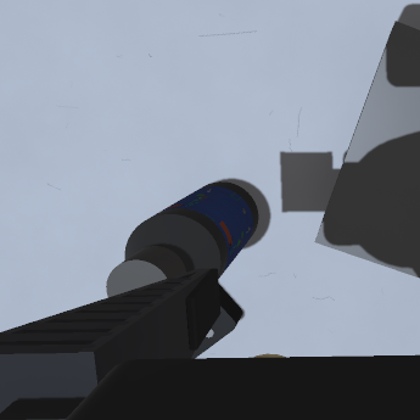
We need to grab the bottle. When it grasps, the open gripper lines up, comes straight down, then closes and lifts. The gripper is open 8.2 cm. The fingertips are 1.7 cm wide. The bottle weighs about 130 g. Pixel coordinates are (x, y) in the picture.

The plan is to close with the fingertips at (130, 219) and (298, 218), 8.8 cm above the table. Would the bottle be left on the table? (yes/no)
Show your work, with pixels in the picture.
Way in: clear.
The fingers overlap it by 0.2 cm from their tips.
They only catch its edge, so the first finger pushes it aside.
Answer: yes
